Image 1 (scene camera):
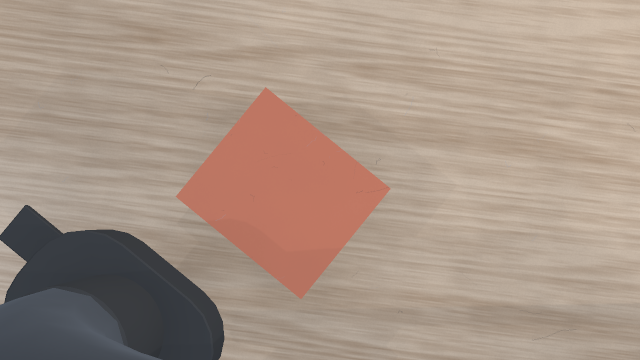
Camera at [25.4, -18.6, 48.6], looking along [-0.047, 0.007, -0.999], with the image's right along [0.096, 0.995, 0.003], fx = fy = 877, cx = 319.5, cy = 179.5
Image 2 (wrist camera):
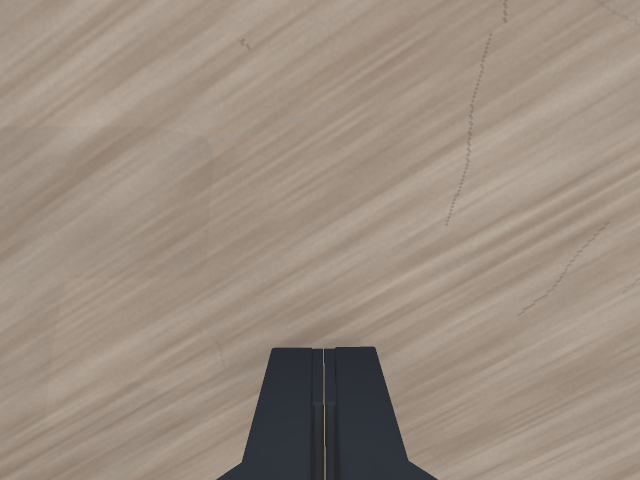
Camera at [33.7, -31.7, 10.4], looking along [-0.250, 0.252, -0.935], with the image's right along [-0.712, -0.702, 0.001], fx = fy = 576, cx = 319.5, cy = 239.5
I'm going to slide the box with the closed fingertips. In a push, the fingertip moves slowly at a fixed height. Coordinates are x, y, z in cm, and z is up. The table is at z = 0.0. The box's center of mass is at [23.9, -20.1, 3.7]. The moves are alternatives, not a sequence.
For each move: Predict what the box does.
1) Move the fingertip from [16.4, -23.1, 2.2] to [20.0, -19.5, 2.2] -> It slides, and turns clockwise by about 30° (seen from above).
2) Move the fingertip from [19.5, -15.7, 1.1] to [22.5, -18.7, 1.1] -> It slides along with almost no turn.
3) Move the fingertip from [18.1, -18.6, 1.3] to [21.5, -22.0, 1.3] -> It slides, and turns counterclockwise by about 15° (seen from above).
